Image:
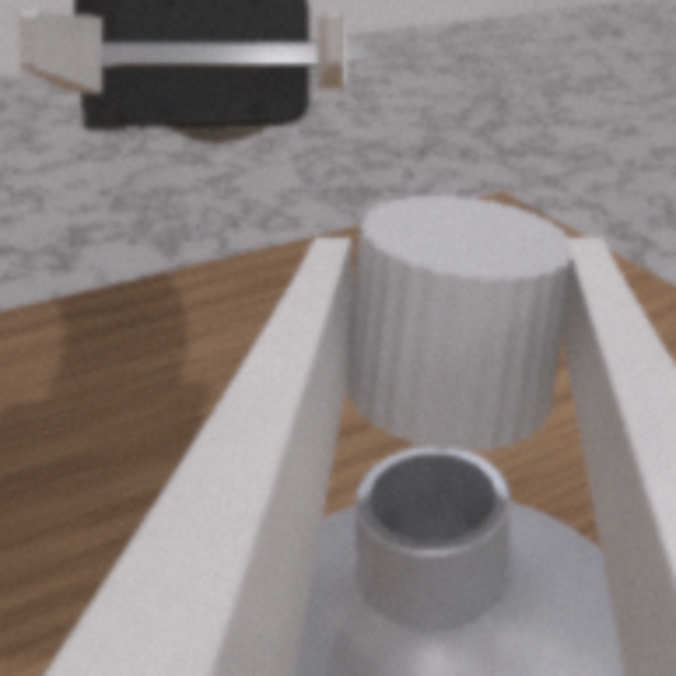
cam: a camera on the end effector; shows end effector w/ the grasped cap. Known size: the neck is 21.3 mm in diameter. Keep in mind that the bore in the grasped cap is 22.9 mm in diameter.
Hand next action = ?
Swing the grasped cap's top 7.0° left and 2.6° closer to the camera, pivoting on its leading end. Move the grasped cap 2 mm left and 2 mm closer to the camera. Then push it straight on.
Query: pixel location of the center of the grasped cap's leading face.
(448, 387)
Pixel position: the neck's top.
(432, 494)
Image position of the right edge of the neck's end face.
(506, 493)
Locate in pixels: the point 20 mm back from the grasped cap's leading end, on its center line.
(466, 248)
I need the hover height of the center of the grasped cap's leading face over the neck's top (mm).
15 mm
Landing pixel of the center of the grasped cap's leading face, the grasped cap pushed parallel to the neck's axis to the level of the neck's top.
(448, 485)
